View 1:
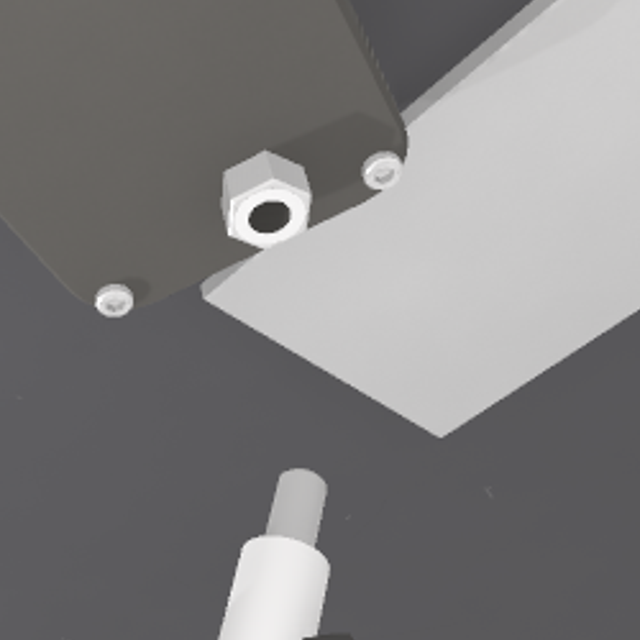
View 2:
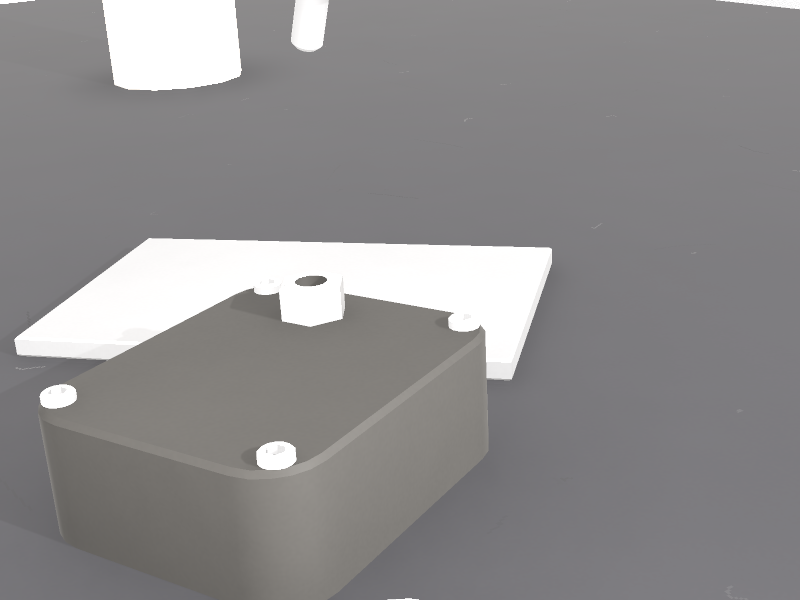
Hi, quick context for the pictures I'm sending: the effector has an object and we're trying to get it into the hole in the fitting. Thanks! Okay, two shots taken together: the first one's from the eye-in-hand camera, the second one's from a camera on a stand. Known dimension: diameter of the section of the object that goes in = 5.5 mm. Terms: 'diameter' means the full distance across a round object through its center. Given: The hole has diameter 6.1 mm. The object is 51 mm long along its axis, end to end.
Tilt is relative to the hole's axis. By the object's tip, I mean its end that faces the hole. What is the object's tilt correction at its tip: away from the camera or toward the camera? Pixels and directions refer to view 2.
The tip needs 19.0° toward the camera.

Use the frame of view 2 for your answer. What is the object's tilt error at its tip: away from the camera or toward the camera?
The tip is off by 19.0° away from the camera.

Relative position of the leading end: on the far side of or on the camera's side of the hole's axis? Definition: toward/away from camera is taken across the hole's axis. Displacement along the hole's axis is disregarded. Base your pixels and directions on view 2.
camera's side

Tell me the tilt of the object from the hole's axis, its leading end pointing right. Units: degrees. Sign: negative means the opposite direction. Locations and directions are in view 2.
-10.7

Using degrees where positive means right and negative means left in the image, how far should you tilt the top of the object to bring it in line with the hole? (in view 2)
-10.7°

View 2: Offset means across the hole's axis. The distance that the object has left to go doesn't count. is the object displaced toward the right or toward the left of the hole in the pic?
toward the right

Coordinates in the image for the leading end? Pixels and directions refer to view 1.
[304, 478]

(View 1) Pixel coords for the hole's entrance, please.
[269, 217]

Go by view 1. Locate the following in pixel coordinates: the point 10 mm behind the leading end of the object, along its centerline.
[287, 553]

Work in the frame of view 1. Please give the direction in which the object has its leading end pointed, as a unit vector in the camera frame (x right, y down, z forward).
[0.26, -0.74, 0.61]

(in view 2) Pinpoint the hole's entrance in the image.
[311, 281]

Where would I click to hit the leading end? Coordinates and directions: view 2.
[306, 46]

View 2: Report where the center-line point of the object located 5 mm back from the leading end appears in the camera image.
[309, 19]

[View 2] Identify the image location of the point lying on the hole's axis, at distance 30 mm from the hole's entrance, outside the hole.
[297, 123]

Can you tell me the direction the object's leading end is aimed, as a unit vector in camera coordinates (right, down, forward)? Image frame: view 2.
[-0.16, 0.77, 0.62]

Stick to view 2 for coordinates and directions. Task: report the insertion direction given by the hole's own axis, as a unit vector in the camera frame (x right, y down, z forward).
[0.05, 0.93, 0.36]

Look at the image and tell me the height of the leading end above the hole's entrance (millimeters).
43.7

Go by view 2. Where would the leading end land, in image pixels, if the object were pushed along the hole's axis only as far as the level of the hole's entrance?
[326, 284]

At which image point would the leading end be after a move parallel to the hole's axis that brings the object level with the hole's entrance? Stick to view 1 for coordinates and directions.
[244, 226]
